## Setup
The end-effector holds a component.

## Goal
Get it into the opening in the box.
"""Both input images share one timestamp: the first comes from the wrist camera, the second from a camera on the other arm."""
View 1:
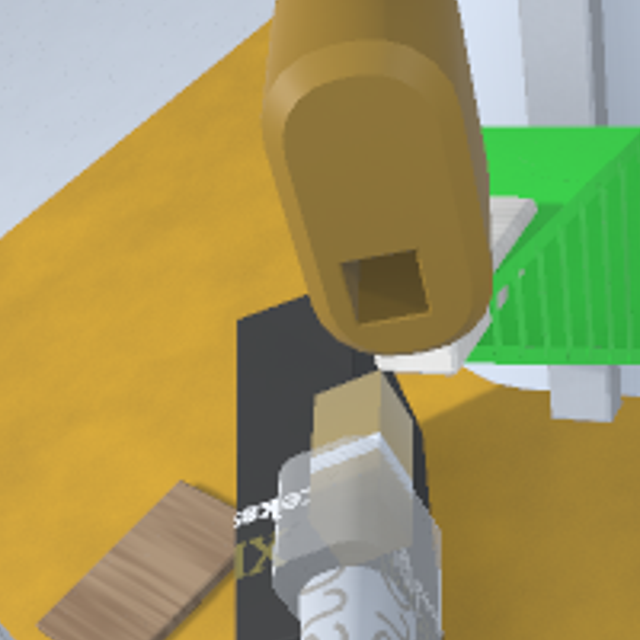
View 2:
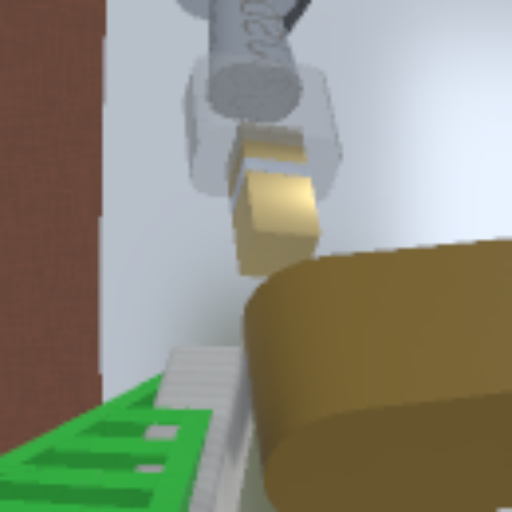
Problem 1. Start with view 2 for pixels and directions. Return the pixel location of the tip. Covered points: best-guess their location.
[280, 257]

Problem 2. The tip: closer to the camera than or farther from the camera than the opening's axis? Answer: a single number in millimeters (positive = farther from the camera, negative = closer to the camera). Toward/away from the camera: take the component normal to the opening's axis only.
2

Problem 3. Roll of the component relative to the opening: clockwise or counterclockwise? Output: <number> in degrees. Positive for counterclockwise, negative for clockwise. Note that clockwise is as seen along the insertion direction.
14

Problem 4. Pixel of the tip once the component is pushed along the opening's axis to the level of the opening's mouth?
[293, 337]

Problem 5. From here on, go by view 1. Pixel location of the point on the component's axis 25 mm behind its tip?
[358, 609]

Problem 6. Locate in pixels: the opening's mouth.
[385, 289]

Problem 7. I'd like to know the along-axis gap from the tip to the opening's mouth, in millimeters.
10 mm

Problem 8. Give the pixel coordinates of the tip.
[364, 406]

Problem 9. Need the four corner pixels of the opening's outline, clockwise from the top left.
[340, 264], [415, 251], [430, 313], [357, 326]

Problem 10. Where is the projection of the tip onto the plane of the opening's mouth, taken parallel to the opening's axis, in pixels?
[367, 333]

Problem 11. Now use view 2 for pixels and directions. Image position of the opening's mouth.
[342, 312]
